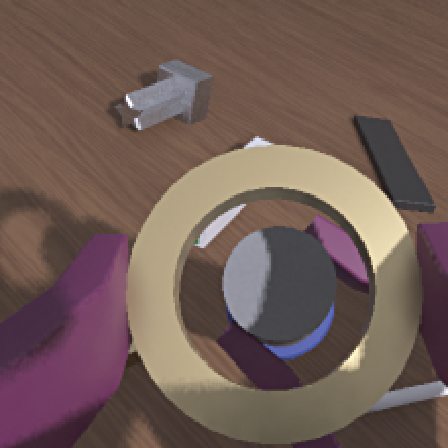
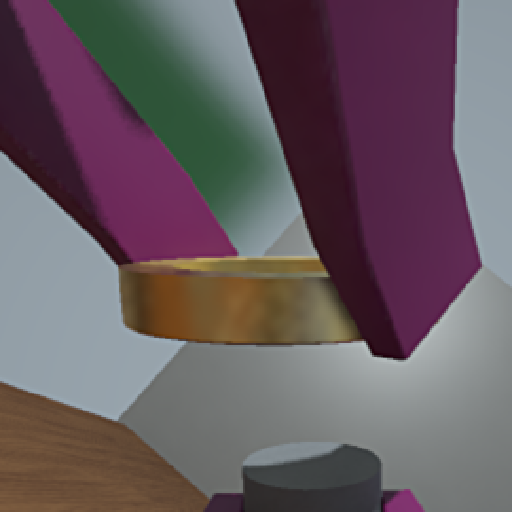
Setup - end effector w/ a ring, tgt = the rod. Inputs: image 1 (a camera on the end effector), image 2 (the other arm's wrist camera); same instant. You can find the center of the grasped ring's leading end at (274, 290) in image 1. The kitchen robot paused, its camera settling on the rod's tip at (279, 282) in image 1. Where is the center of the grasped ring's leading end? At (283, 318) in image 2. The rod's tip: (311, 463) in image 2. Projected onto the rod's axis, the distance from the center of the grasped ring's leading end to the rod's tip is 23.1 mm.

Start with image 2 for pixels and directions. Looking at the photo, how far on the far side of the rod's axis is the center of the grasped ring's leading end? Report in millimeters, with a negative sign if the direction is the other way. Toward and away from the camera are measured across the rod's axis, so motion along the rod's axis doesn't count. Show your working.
Leading end at (283, 318), rod at (311, 463)
Gap along the axis ≈ 23.1 mm
Pushed straight on, it lands at (288, 467)
Its miss has a component of 3.8 px to the near side
Scale that way ≈ 2.19 px/mm
Offset = 3.8 / 2.19 = 1.7 mm
Answer: -1.7
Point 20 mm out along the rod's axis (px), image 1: (279, 268)
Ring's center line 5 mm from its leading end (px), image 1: (274, 287)
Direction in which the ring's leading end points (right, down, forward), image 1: [0.00, 0.29, 0.96]
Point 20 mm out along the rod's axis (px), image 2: (309, 337)
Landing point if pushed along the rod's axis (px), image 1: (275, 303)
